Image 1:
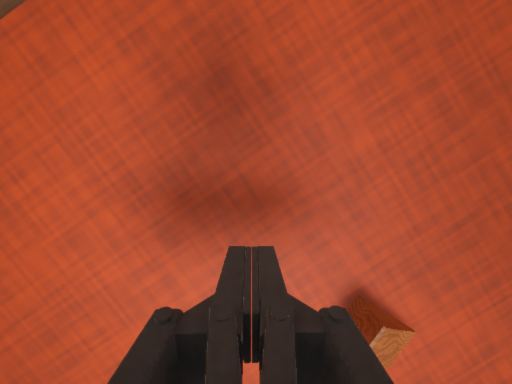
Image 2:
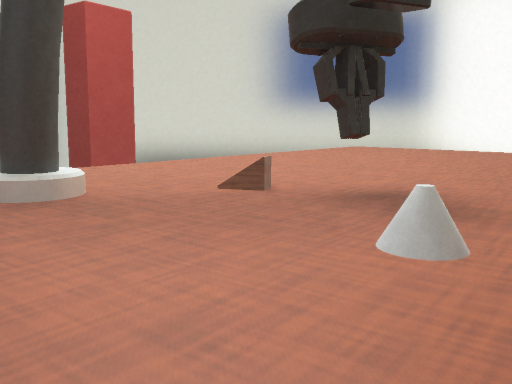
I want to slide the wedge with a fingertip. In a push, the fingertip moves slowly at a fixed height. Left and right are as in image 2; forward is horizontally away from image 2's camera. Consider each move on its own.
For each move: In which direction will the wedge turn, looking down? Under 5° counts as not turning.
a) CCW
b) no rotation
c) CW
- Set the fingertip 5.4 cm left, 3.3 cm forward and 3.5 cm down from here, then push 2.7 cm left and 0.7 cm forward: a
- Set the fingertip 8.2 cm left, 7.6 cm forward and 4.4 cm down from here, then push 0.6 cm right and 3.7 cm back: c
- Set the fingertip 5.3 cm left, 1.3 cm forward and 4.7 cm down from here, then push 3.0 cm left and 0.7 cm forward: c
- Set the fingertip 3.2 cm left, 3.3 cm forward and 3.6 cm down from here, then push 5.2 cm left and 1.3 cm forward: a
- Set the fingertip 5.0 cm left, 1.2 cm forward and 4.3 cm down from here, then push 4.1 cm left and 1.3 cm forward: c
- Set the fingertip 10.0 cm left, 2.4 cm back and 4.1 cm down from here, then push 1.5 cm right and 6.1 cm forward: a
